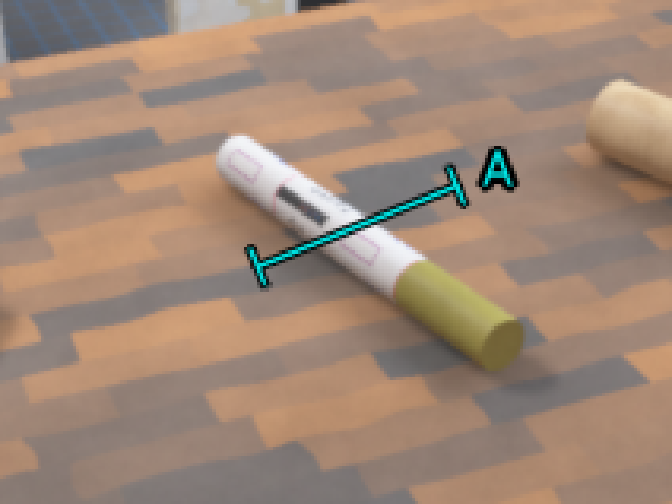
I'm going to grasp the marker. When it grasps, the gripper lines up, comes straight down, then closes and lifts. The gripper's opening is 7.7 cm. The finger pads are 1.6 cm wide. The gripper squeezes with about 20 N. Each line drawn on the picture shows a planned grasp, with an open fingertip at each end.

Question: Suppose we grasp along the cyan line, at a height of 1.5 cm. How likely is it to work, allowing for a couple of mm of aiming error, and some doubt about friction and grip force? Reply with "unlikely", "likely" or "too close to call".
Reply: unlikely
